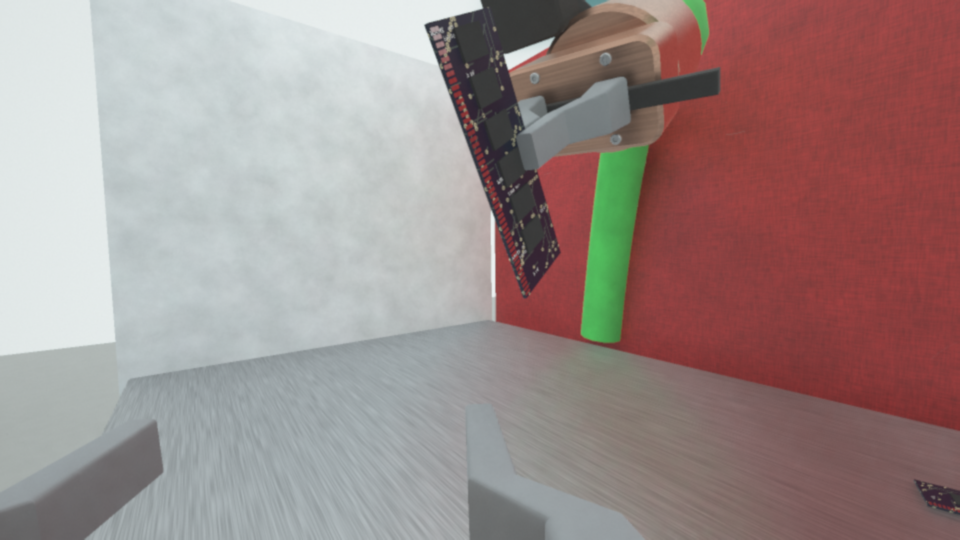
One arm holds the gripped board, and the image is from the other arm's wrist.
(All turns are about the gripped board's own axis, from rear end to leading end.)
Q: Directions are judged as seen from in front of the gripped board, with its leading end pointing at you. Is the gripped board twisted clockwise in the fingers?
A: No
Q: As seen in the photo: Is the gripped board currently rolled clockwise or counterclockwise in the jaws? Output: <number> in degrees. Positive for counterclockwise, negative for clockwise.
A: 3
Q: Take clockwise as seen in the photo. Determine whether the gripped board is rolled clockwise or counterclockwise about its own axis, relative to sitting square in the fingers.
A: Counterclockwise
